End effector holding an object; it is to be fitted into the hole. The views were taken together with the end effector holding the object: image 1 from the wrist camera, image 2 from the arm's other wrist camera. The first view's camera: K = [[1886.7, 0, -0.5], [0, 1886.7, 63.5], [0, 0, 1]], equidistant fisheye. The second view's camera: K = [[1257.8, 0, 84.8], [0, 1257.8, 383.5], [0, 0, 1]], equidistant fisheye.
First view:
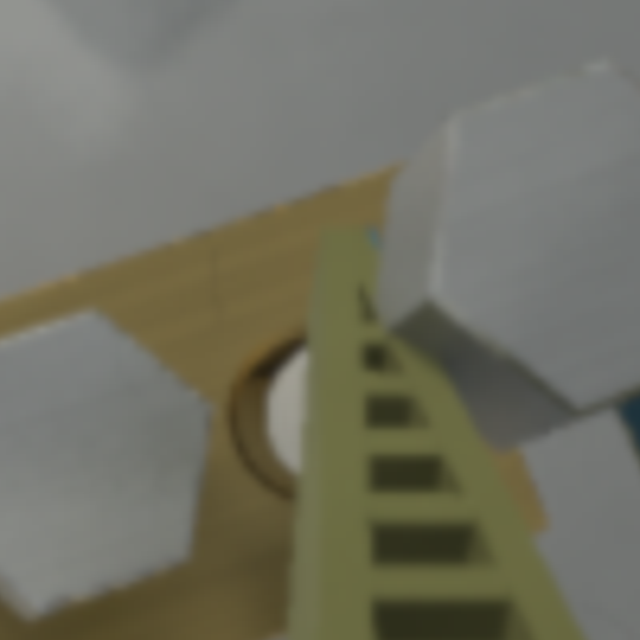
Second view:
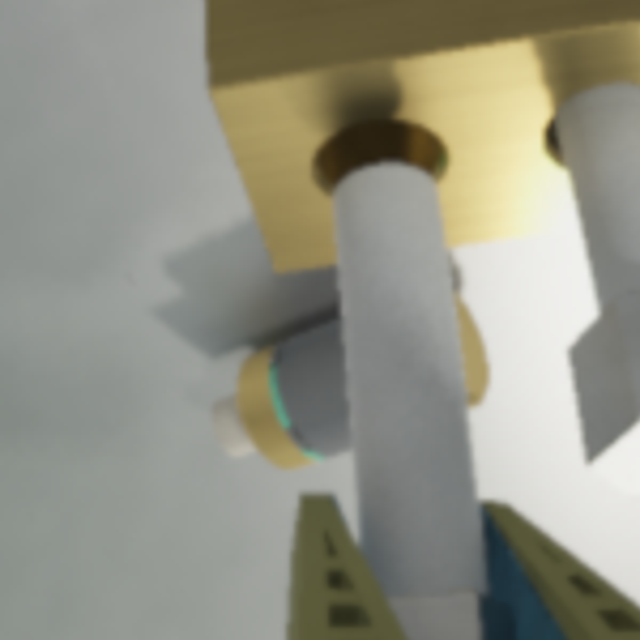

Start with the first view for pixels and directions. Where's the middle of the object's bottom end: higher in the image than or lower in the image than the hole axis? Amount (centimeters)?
0.15 cm lower

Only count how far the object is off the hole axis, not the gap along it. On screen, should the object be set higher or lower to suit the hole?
higher

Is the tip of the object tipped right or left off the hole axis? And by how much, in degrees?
0°
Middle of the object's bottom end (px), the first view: (336, 416)
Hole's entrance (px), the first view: (319, 413)
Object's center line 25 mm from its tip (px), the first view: (394, 376)
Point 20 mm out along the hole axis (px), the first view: (360, 383)
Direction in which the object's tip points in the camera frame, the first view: [-0.05, 0.33, 0.94]
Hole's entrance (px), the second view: (380, 165)
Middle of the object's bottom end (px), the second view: (385, 198)
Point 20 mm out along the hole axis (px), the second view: (394, 277)
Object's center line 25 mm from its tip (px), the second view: (402, 349)
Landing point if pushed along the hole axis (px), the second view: (380, 158)
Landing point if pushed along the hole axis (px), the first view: (322, 426)
